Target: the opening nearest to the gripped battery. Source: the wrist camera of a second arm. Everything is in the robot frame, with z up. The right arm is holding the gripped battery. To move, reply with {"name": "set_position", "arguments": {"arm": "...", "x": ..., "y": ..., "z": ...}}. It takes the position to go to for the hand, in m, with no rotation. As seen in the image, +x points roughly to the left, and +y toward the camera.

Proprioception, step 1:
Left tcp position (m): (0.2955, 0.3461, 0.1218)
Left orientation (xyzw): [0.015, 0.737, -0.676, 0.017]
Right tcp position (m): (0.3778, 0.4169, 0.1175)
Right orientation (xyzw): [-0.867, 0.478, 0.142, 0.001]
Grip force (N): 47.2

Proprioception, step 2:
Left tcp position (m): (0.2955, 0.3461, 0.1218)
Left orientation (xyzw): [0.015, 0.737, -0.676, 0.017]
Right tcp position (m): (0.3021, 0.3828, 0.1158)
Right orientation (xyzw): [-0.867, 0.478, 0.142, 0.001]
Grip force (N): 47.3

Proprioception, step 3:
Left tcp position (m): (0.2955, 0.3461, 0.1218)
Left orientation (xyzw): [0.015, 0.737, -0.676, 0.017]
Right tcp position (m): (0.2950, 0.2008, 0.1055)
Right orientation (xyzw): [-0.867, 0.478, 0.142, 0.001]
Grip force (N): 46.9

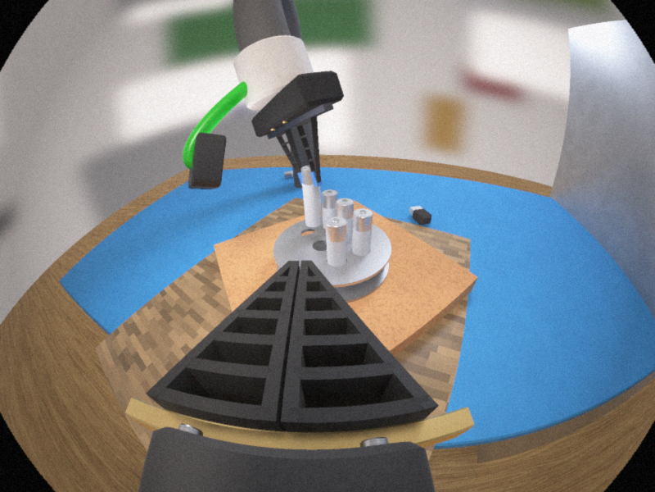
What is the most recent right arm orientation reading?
[-0.867, 0.478, 0.142, 0.001]
